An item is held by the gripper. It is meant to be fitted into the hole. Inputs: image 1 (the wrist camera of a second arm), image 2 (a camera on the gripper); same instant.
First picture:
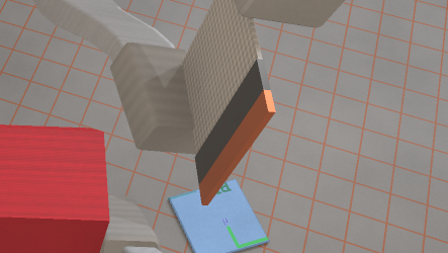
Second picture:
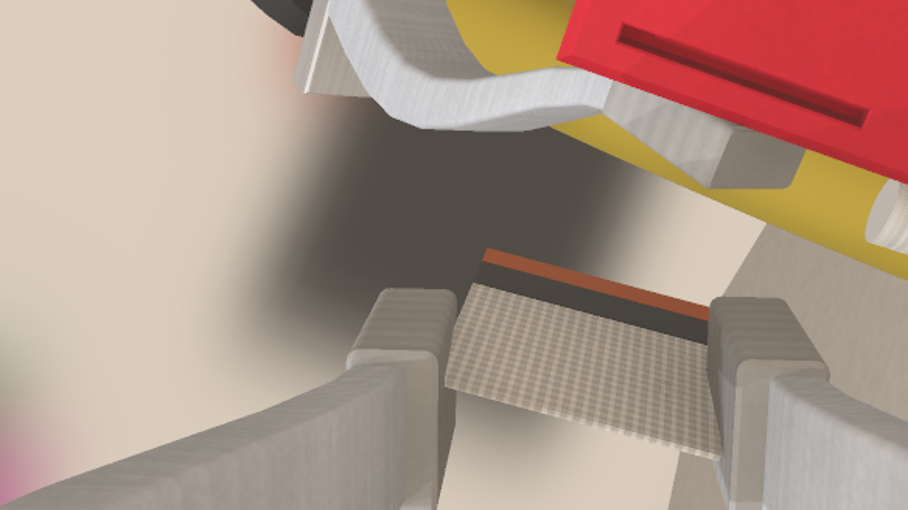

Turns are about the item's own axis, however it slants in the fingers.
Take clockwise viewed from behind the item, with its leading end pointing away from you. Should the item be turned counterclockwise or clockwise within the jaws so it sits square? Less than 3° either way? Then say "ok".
counterclockwise
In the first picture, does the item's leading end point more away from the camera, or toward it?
toward
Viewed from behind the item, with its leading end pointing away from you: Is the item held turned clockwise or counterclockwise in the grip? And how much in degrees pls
12° clockwise
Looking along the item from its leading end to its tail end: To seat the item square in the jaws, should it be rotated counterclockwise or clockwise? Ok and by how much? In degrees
12° clockwise
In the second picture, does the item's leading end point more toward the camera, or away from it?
away
